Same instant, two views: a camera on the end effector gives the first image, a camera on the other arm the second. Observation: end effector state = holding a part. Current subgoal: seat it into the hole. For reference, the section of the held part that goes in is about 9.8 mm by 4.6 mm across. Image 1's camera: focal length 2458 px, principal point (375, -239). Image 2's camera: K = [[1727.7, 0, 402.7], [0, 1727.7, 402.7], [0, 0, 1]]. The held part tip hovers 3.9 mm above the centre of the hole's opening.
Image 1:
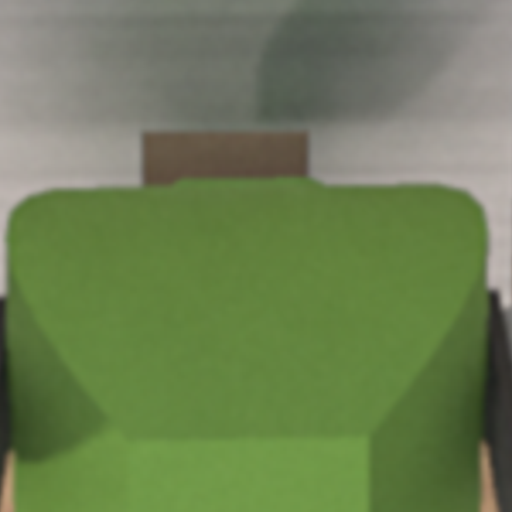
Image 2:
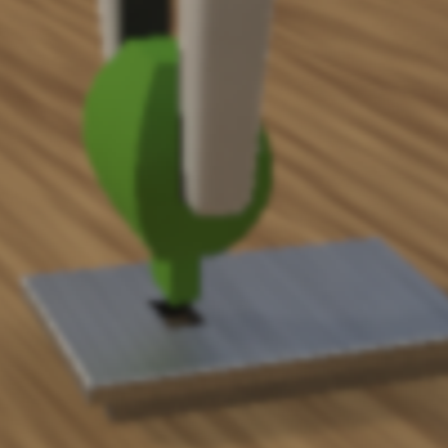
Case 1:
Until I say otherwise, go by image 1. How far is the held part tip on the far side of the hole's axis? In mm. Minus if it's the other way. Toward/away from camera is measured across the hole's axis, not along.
+0.6
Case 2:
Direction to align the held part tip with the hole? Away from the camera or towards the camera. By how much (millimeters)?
towards, 0.6 mm
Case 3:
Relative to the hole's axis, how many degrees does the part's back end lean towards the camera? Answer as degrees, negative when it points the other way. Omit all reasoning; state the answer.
0
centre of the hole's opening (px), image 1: (225, 172)
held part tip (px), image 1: (248, 206)
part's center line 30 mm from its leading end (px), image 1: (248, 457)
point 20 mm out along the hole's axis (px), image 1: (222, 320)
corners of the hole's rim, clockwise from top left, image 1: (141, 132), (309, 130), (308, 212), (142, 213)
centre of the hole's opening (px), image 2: (177, 312)
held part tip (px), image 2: (176, 292)
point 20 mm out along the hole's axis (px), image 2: (176, 182)
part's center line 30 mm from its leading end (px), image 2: (174, 89)
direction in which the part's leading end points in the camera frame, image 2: [-0.05, 0.90, 0.43]
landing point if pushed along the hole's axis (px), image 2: (176, 316)
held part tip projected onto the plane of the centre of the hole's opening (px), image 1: (247, 180)
